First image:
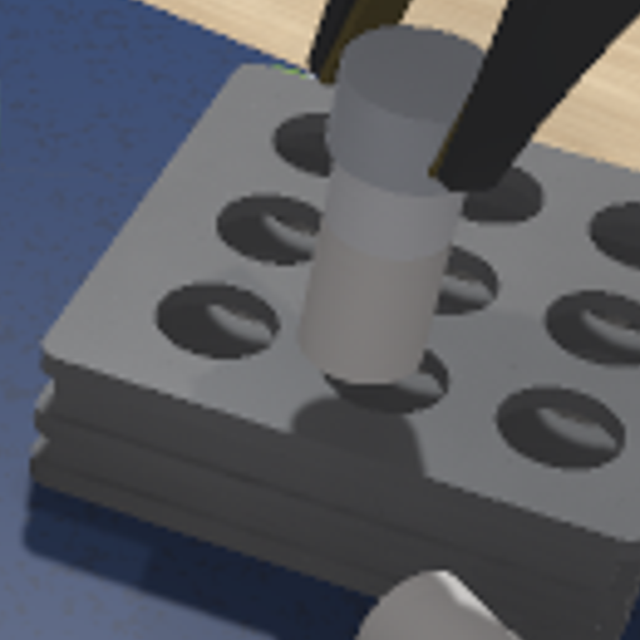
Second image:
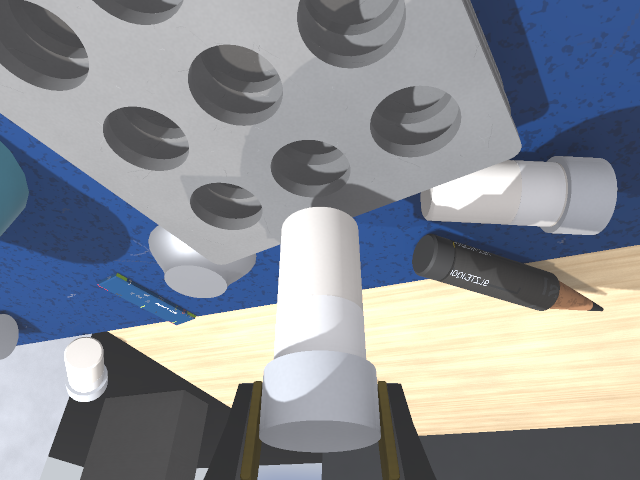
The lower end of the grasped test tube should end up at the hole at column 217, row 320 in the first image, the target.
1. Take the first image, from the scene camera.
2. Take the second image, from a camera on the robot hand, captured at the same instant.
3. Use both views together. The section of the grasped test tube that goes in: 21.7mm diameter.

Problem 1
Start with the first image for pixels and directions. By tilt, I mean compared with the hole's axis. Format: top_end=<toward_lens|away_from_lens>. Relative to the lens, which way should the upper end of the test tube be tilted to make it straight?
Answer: top_end=away_from_lens
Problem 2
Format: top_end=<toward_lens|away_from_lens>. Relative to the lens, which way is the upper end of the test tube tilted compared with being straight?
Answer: top_end=toward_lens
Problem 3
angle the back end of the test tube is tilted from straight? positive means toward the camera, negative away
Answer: +2°
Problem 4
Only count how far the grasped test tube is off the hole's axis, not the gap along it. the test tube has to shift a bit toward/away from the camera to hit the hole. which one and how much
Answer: away, 17.1 mm
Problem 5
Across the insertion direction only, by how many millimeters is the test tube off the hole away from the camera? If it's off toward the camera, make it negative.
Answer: -17.1 mm
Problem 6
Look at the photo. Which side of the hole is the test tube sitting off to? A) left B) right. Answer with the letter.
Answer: B
